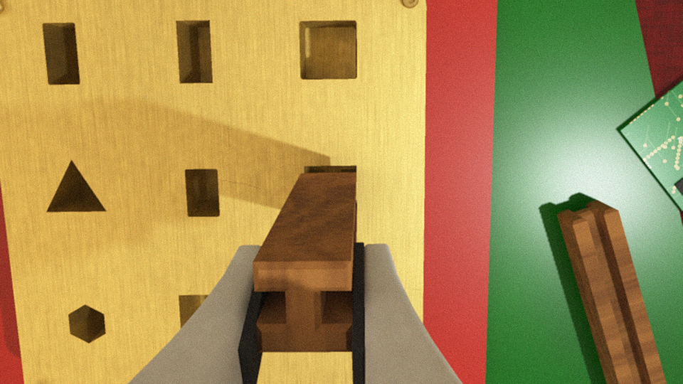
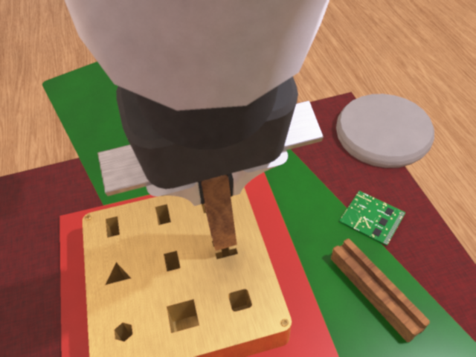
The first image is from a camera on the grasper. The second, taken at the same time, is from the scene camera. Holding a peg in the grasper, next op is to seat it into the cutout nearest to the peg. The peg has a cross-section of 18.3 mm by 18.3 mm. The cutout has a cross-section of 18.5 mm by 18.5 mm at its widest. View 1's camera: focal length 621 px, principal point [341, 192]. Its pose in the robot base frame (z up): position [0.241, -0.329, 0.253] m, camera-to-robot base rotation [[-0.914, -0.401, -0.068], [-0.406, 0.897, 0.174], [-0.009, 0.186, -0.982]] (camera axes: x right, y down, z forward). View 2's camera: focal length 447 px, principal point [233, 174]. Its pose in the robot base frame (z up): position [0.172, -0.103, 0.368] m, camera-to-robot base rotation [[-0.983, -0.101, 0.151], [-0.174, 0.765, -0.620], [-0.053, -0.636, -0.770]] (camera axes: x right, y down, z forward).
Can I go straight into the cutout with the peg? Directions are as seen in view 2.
Yes. It's lined up and straight, so guide it straight in.
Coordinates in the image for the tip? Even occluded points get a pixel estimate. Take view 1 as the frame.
[329, 199]
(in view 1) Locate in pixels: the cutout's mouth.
[330, 191]
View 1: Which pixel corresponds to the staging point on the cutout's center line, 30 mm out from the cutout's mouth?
[328, 209]
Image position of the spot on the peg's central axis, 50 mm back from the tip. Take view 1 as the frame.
[318, 242]
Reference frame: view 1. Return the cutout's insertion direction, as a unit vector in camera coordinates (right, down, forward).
[0.01, -0.19, 0.98]
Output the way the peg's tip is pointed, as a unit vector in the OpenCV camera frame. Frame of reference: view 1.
[0.03, -0.21, 0.98]
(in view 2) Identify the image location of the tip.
[223, 239]
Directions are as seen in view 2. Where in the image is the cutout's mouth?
[224, 247]
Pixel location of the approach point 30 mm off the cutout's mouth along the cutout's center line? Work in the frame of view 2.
[222, 228]
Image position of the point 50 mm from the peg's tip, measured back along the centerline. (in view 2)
[217, 205]
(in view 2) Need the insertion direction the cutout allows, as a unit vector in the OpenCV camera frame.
[0.05, 0.64, 0.77]
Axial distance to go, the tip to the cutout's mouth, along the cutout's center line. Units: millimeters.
13.5 mm
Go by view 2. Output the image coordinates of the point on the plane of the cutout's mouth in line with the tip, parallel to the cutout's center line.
[224, 247]
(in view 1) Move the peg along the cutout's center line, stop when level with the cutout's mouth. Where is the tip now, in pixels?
[330, 191]
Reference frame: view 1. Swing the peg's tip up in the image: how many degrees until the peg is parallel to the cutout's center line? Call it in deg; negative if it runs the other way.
-1
